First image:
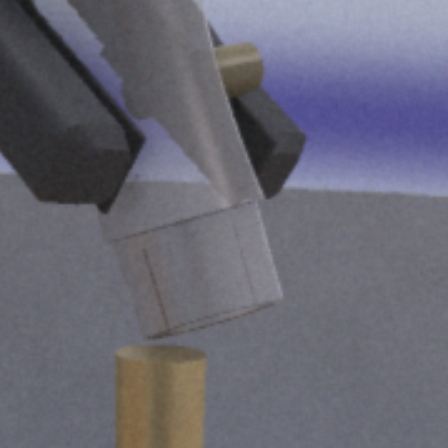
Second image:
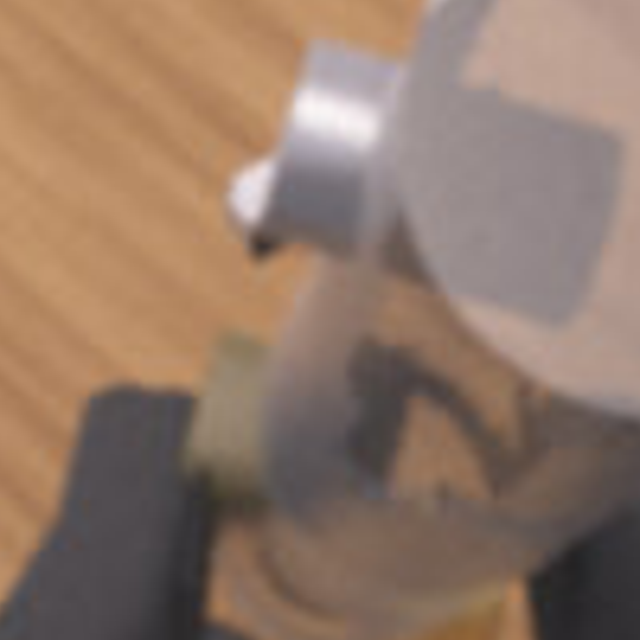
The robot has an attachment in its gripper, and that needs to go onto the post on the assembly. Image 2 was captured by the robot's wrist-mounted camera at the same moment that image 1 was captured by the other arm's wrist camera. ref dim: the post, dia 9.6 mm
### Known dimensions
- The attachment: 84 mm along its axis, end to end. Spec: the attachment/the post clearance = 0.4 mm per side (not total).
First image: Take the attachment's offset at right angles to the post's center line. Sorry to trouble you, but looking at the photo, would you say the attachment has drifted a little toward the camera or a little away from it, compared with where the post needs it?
away
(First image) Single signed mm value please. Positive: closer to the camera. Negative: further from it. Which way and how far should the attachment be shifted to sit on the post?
6
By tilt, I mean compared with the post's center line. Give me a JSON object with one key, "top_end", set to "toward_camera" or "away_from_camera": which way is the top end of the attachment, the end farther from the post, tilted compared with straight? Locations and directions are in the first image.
{"top_end": "away_from_camera"}
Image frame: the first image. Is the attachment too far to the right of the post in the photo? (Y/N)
Y
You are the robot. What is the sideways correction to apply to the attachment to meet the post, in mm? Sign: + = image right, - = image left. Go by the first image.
-5 mm
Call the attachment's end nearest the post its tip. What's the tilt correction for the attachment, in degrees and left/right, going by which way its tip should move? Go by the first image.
18.4° left
